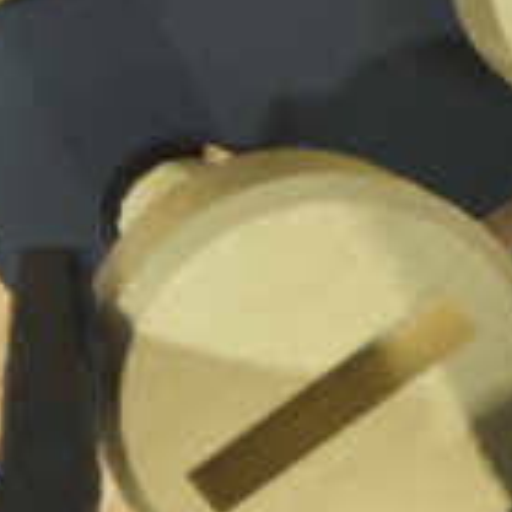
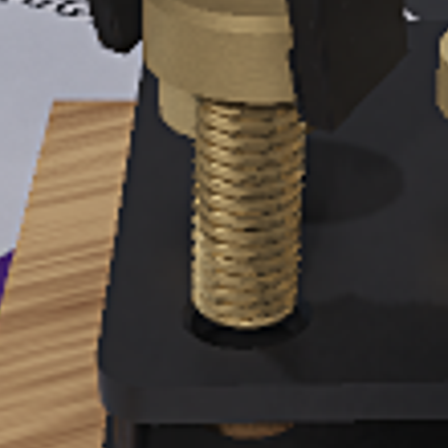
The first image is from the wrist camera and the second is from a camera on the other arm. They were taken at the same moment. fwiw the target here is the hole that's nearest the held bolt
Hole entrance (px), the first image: (188, 218)
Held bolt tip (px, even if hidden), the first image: (189, 225)
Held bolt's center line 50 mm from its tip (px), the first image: (279, 341)
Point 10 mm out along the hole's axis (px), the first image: (196, 234)
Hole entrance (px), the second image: (246, 313)
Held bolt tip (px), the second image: (244, 301)
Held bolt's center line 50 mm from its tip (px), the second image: (252, 61)
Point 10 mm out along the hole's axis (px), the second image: (245, 268)
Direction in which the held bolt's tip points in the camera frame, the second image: [-0.06, 0.87, 0.50]
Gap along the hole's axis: 2.9 mm
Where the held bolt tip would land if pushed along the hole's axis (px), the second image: (245, 314)
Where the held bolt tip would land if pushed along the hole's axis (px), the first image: (187, 220)

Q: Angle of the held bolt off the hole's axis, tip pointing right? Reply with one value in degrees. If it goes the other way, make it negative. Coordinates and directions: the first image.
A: -3

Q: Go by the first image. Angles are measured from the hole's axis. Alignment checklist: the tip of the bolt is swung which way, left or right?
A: left

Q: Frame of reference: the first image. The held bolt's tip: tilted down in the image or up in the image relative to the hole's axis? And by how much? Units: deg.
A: Down, 1 degree

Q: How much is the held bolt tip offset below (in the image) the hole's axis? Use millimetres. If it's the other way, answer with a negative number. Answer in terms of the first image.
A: 0.4
